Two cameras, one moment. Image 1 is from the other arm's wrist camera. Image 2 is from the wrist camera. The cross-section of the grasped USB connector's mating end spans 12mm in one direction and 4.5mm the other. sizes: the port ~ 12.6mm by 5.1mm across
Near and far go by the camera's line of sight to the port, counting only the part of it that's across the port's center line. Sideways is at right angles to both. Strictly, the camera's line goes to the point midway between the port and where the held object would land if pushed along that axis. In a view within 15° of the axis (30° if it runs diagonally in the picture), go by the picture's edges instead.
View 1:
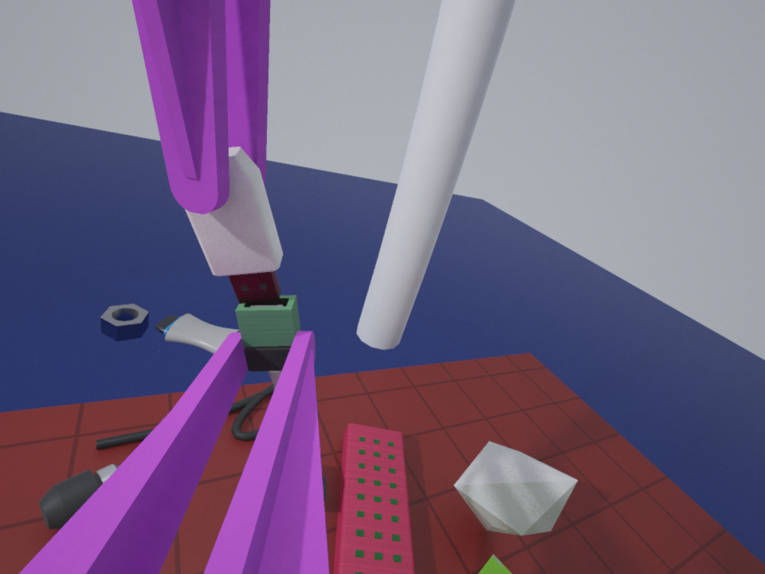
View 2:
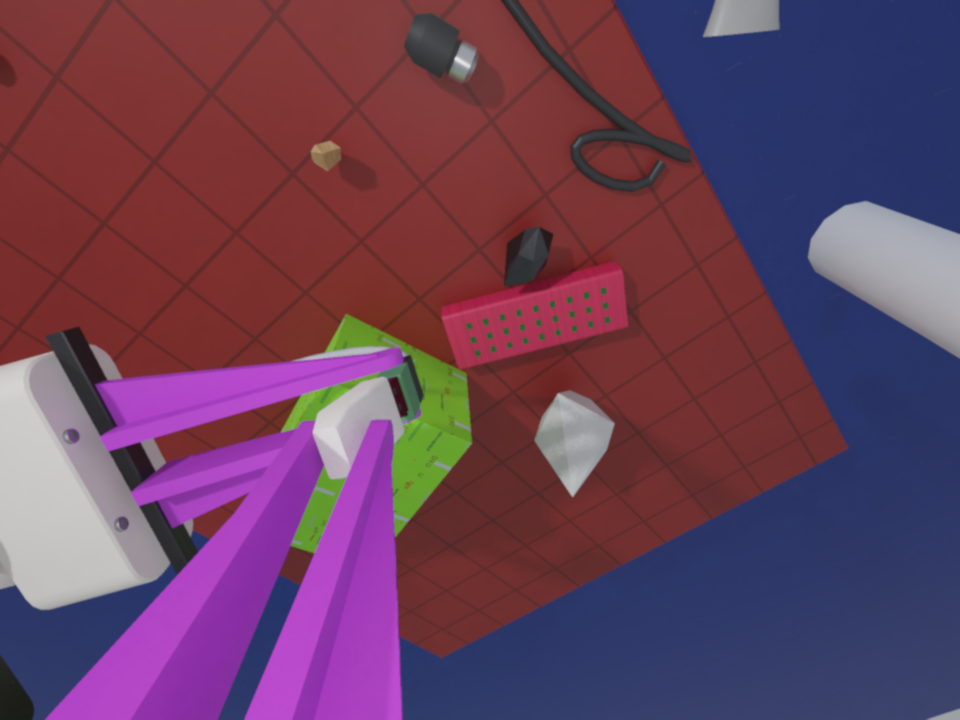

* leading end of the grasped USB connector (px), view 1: (260, 297)
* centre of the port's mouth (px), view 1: (266, 302)
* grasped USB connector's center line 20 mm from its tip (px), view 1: (240, 240)
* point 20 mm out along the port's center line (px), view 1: (256, 240)
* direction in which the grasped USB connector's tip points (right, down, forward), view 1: [0.07, 0.78, 0.63]
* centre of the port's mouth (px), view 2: (395, 400)
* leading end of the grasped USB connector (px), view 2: (397, 394)
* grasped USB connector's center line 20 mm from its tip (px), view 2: (372, 417)
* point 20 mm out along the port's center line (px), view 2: (382, 425)
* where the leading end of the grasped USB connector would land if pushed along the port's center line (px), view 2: (397, 393)
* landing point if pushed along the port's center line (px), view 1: (261, 300)
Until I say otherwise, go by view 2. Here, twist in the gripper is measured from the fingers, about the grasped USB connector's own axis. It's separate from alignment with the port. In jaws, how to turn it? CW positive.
+15.5°
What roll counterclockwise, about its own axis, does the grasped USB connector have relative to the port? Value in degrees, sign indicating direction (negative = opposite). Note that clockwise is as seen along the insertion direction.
1.1
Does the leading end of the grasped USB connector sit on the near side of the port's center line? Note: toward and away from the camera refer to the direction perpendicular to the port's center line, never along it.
yes
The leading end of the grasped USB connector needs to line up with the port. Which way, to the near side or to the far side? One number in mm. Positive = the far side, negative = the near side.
2.5
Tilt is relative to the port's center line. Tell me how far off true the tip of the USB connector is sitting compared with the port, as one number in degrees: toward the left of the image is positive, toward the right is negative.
-9.9°
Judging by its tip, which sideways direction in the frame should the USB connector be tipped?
Left
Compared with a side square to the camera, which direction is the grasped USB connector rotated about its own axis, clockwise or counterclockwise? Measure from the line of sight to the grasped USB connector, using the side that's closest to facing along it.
clockwise
